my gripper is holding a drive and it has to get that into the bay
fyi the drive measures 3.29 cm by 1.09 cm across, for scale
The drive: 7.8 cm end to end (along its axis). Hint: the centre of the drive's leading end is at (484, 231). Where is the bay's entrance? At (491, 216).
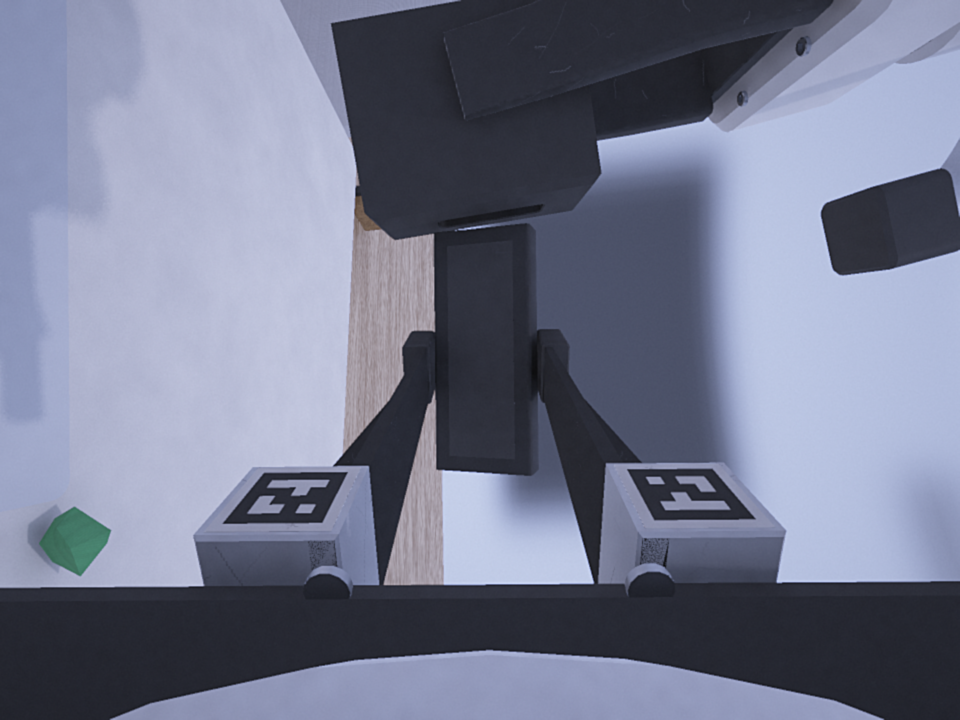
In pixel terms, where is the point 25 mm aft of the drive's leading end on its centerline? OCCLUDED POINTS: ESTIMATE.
(485, 307)

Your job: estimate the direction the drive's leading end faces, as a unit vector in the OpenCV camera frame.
[-0.01, -1.00, 0.00]

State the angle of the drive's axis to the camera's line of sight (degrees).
76

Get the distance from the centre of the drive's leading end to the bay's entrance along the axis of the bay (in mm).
5

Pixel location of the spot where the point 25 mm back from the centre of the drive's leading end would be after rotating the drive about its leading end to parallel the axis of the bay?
(496, 307)

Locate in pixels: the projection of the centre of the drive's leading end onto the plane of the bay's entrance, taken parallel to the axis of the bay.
(481, 216)

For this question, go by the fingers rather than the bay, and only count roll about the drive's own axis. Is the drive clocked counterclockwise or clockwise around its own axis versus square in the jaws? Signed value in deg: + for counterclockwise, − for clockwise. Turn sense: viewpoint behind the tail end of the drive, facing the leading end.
18

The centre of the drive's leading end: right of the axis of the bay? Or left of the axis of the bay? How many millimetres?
3 mm left

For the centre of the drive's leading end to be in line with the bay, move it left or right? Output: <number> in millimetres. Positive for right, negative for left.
3

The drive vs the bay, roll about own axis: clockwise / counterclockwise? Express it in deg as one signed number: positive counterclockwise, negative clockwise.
18

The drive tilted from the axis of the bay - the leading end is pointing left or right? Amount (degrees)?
8° right

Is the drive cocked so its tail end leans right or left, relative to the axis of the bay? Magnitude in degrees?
8° left

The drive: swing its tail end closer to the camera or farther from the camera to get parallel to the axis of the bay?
Farther

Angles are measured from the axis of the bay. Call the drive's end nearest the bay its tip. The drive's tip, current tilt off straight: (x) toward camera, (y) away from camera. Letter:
y
